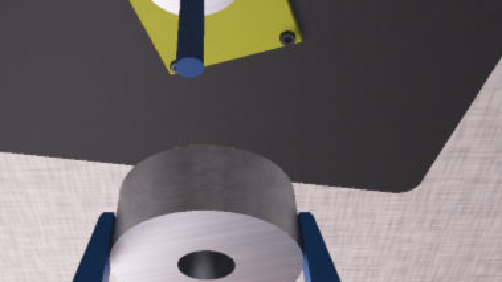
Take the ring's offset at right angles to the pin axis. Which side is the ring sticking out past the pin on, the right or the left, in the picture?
right

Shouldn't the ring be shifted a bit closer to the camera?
No
